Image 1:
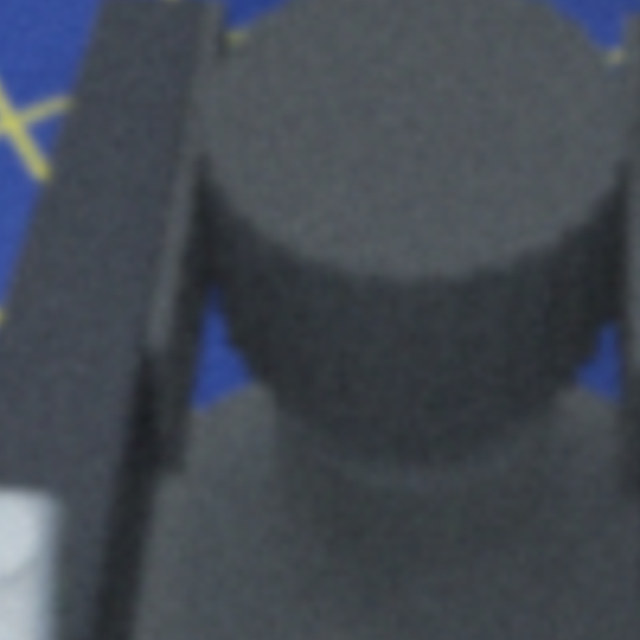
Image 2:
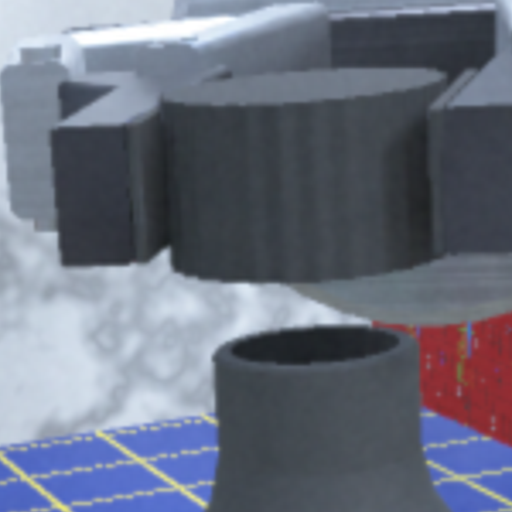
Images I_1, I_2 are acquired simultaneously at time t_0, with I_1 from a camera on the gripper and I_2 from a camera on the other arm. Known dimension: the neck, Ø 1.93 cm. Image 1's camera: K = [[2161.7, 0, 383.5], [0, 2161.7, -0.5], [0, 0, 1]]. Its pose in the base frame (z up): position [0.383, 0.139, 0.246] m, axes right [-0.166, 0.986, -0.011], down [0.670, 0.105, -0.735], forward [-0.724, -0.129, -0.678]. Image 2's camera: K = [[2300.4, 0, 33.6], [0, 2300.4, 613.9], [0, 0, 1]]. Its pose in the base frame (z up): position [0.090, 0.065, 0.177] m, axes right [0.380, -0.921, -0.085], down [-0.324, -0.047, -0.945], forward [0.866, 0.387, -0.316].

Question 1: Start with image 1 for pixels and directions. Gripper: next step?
It's lined up and straight, so slide it straight on.
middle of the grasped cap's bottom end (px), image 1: (415, 281)
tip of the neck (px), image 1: (414, 363)
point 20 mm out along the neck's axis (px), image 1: (414, 158)
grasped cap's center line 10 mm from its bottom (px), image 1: (414, 175)
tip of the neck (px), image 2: (314, 345)
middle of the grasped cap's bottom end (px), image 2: (309, 256)
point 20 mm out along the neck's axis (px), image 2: (304, 129)
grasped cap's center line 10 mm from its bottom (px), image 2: (304, 147)
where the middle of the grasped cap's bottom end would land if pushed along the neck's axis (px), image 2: (313, 345)
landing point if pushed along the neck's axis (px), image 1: (415, 362)
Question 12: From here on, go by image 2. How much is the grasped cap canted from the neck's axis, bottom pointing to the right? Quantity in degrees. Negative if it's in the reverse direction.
0
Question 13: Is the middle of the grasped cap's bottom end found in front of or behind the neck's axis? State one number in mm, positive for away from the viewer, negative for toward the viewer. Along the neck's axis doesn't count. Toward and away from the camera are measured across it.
-0.1
